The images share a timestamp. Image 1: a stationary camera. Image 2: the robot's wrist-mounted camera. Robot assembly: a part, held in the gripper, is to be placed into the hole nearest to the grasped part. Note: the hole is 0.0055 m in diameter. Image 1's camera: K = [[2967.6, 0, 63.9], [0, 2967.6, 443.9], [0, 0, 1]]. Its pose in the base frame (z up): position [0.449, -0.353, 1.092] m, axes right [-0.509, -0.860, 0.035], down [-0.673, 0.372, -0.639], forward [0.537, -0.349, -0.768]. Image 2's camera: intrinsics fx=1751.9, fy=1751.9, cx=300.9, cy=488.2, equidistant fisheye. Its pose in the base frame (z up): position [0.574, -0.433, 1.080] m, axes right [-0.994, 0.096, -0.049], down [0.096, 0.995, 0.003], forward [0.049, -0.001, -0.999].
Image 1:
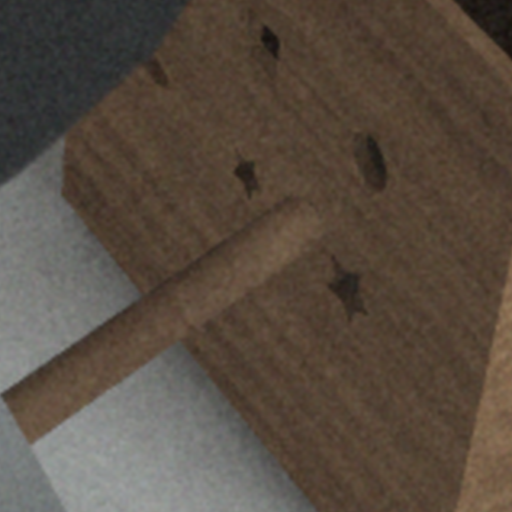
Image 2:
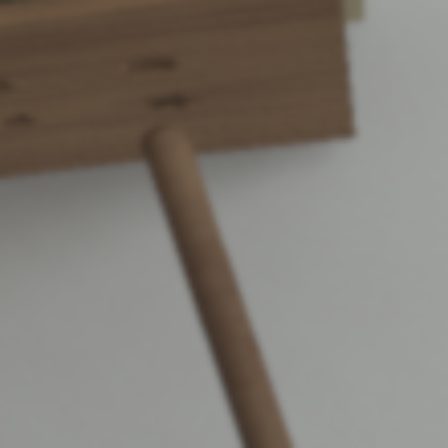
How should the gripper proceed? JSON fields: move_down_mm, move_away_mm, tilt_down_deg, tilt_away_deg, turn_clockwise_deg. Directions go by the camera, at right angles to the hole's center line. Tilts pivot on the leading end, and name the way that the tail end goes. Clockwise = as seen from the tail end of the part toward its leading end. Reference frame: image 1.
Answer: {"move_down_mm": -2.5, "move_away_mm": -3.3, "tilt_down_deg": -10, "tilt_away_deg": 9, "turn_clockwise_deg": 0}
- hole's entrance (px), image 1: (367, 161)
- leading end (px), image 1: (308, 215)
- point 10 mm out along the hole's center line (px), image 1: (273, 199)
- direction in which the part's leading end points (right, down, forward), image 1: [0.72, -0.51, 0.47]
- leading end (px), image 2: (160, 129)
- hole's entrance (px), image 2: (150, 66)
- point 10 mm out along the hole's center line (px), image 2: (158, 162)
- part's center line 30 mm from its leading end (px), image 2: (253, 403)
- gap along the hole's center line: 6 mm
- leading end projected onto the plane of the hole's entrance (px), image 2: (155, 75)
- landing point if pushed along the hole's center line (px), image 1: (362, 193)
